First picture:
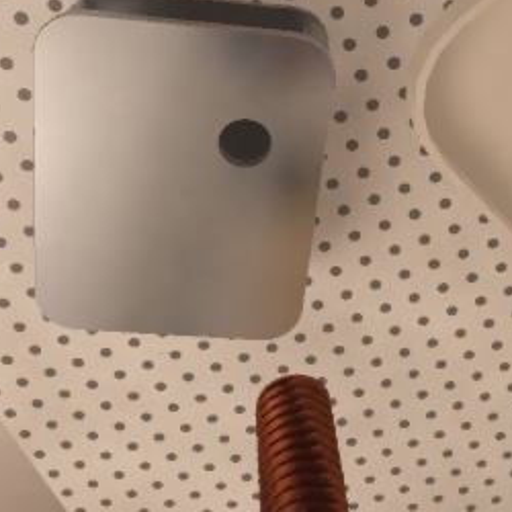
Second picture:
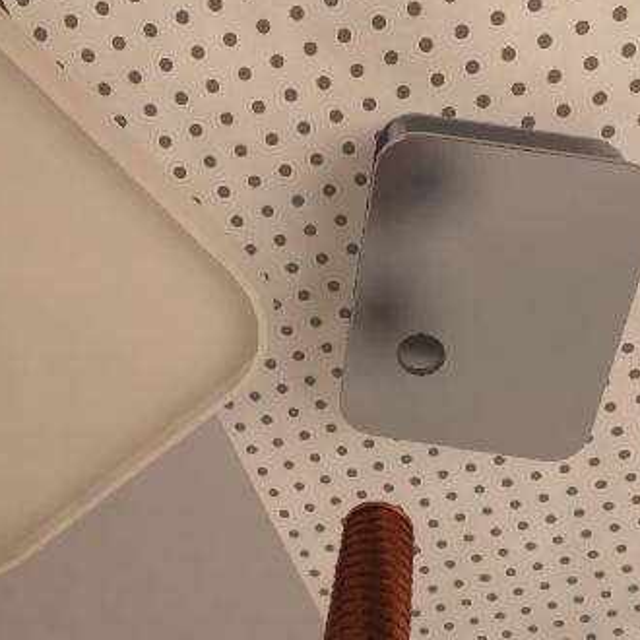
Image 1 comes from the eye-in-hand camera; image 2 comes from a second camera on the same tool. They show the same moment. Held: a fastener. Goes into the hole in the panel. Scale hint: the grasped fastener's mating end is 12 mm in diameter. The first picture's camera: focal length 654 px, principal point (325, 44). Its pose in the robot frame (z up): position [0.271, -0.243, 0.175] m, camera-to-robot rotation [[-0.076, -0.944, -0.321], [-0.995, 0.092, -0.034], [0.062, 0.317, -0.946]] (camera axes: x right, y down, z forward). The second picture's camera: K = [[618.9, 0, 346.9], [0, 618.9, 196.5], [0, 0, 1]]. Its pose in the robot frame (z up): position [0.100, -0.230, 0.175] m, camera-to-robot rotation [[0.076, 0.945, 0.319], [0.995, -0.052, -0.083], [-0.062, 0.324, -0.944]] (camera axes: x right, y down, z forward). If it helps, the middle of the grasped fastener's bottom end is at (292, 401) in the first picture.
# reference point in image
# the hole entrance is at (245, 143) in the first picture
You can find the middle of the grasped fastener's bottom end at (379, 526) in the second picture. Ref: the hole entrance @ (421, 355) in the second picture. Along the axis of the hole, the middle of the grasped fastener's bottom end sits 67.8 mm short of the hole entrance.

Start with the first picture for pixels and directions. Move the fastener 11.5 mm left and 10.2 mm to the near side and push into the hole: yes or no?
No. Swing the fastener's back end 4 degrees left, pivoting on its tip. Then make that move, and guide it straight in.
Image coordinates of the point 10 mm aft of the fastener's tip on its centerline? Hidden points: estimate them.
(298, 459)
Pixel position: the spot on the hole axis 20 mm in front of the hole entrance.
(240, 185)
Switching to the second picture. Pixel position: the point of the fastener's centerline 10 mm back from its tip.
(373, 581)
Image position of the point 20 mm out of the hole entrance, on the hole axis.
(425, 401)
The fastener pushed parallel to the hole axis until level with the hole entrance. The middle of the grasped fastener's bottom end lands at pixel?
(382, 318)
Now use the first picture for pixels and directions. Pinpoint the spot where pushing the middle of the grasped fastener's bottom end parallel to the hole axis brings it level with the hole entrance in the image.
(289, 180)
